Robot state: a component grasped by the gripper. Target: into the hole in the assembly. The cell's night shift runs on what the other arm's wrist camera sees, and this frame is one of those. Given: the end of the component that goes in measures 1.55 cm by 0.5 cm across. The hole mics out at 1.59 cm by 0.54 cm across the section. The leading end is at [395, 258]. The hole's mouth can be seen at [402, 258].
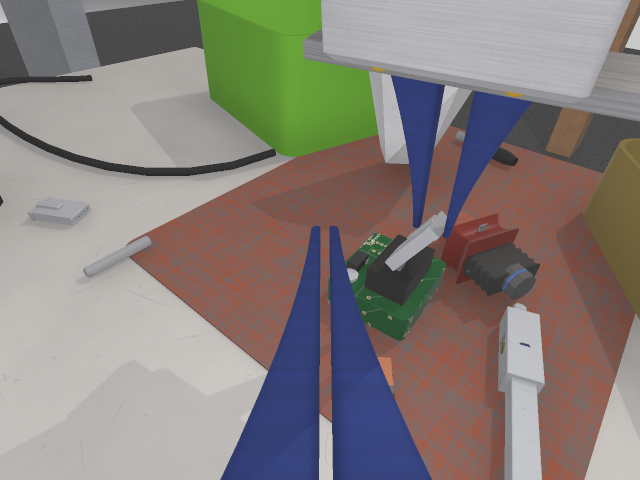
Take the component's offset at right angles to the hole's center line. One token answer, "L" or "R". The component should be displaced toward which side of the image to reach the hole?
R

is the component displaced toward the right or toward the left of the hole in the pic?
toward the left

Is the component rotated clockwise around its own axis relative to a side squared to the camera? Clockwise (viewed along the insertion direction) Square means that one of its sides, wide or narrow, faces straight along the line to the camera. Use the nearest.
no

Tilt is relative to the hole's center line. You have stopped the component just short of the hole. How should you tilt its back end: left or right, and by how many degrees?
Left, 33°

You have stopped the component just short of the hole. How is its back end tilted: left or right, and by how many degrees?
Right, 33°

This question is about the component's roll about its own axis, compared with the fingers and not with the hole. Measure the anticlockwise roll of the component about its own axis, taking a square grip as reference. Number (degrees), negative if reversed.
0

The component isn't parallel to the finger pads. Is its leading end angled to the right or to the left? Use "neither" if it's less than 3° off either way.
left

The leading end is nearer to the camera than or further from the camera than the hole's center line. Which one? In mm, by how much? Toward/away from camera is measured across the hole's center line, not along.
nearer, 3.9 mm
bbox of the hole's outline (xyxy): [387, 246, 416, 271]
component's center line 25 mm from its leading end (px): [439, 224]
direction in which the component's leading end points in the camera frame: [-0.55, 0.54, 0.64]
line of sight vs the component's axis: 57°
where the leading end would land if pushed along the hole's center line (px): [394, 263]
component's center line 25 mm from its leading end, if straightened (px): [405, 208]
